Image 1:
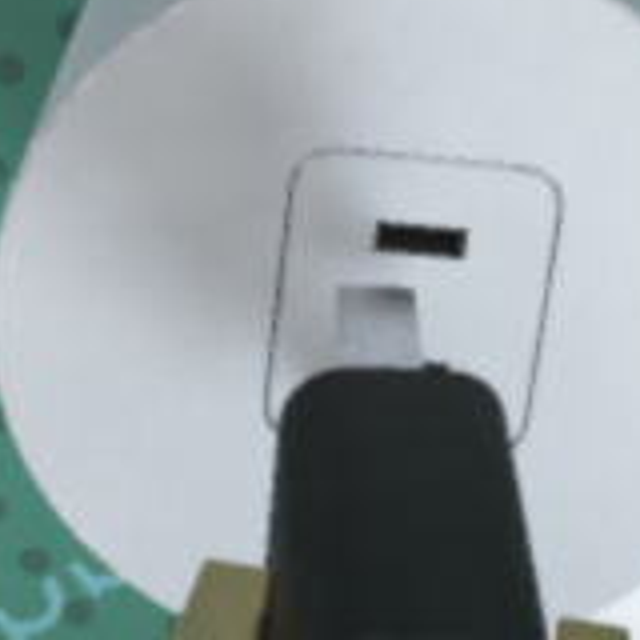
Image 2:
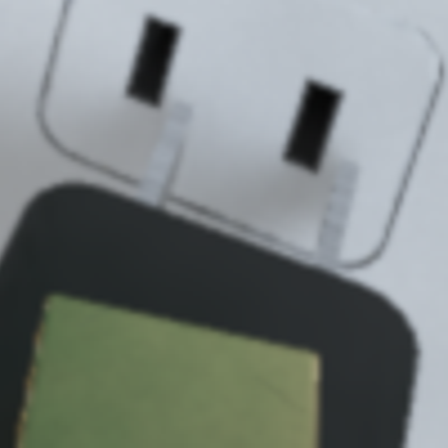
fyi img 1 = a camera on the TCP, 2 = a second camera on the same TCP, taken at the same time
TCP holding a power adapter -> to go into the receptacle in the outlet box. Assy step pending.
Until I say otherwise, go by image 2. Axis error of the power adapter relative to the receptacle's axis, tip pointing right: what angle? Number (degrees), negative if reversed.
-1

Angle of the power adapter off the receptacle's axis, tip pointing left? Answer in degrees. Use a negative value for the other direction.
1
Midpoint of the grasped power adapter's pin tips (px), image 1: (367, 357)
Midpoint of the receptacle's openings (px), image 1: (411, 307)
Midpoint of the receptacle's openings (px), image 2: (232, 93)

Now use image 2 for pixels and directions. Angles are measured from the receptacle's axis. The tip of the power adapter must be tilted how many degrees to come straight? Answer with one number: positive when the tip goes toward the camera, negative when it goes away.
+4°

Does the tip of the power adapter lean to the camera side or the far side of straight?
It leans to the far side, by 4°.
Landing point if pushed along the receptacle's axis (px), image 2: (265, 146)
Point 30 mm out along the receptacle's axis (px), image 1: (420, 578)
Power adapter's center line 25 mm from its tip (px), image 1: (386, 596)
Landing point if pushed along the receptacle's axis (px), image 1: (367, 341)
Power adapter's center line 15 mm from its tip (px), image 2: (214, 301)
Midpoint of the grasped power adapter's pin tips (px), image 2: (258, 165)
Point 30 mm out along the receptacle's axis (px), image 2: (106, 396)

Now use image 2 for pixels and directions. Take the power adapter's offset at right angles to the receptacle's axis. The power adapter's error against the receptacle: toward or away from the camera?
Away

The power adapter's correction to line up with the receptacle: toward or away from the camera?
Toward

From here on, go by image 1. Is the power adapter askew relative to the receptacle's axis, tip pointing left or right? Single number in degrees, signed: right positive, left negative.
-3

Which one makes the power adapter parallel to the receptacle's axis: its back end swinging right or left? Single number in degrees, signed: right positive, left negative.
-3
